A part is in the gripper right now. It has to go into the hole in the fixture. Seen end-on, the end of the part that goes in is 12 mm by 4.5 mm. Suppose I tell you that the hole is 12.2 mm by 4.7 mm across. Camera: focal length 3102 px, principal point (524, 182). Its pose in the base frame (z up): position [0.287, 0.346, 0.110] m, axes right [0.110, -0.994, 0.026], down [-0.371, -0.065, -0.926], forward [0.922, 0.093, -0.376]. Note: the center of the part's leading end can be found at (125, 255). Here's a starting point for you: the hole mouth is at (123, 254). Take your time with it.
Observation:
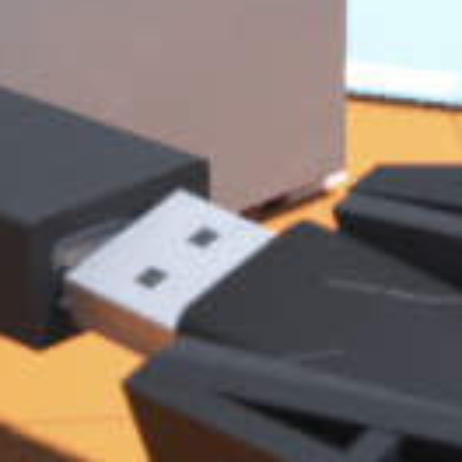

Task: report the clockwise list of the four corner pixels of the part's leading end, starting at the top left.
(60, 276), (178, 187), (188, 236), (71, 325)

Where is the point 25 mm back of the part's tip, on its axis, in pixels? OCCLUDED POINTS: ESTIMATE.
(387, 379)

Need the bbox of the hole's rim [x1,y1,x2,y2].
[58, 199, 184, 310]

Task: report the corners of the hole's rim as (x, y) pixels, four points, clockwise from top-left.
(58, 248), (183, 199), (184, 259), (60, 310)

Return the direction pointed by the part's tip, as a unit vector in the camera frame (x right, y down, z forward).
[-0.77, -0.32, 0.55]

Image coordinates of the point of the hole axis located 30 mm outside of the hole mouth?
(440, 377)

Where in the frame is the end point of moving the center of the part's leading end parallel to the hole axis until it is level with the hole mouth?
(122, 254)

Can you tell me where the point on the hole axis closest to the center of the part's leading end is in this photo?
(126, 255)

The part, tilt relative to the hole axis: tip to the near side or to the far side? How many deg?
Near side, 3 deg

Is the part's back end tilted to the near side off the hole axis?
No

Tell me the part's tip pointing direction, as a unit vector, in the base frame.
[0.54, 0.84, 0.07]

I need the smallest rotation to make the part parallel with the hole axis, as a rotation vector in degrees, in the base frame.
[-3, 2, 0]

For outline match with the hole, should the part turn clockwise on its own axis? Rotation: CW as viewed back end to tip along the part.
Yes

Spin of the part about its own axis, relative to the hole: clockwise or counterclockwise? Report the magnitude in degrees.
Counterclockwise, 16 deg

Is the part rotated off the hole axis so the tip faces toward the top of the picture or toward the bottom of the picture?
Up

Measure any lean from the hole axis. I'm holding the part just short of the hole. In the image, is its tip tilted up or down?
Up

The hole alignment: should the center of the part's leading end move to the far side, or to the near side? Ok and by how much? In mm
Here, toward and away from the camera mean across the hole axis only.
Far side, 0.1 mm
